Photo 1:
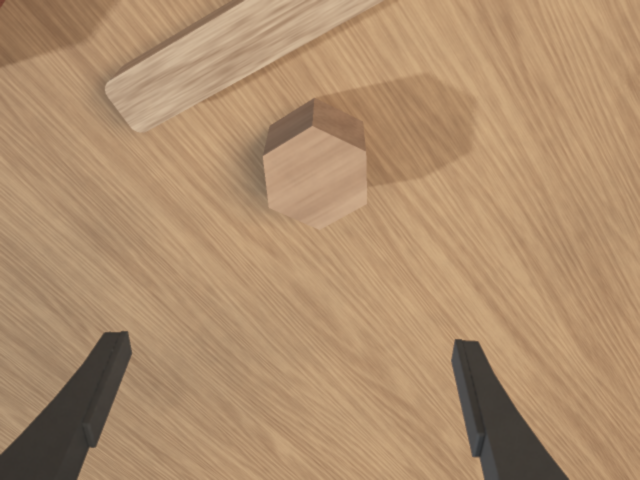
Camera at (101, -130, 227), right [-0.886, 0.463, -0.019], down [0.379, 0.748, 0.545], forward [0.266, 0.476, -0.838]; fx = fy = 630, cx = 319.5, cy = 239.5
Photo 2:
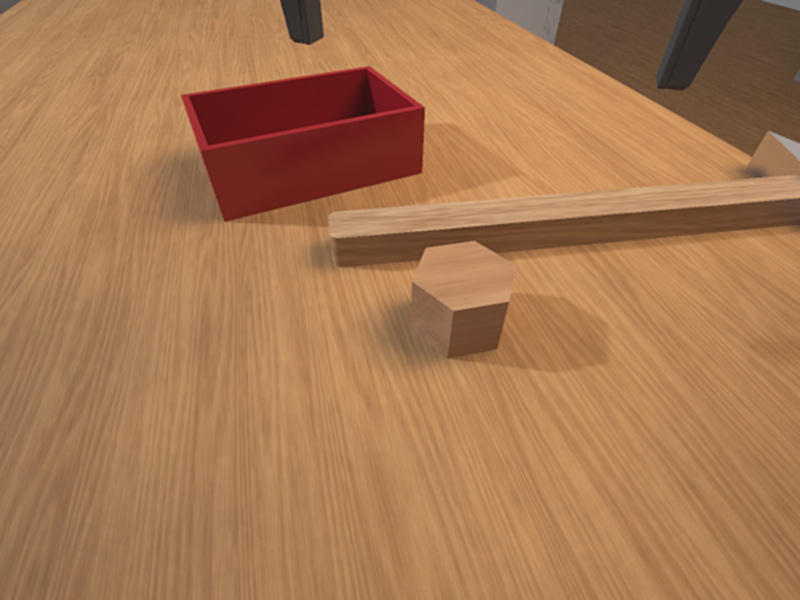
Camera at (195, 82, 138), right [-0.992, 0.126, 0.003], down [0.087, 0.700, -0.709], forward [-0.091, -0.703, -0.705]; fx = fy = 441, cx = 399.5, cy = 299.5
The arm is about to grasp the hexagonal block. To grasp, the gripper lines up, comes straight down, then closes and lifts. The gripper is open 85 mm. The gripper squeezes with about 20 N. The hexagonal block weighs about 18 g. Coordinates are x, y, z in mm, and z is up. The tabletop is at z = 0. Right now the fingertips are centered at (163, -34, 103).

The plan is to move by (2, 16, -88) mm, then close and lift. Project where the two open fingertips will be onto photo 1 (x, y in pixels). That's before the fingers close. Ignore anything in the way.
(211, 220) and (426, 225)

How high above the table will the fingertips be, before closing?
15 mm

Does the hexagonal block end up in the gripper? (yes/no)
no

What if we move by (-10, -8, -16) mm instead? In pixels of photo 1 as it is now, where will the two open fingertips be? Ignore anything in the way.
(157, 271) and (466, 278)
